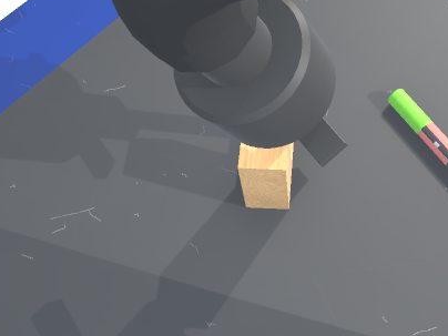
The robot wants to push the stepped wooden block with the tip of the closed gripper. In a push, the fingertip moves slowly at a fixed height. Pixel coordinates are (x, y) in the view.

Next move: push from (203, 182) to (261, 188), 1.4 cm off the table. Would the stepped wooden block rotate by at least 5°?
Yes.
